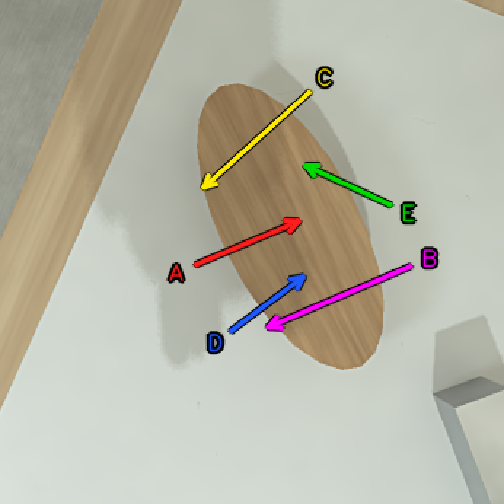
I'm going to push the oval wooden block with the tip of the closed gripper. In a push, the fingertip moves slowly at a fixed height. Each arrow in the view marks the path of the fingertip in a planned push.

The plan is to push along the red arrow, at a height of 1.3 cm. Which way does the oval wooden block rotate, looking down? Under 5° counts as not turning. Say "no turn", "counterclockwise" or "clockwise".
no turn
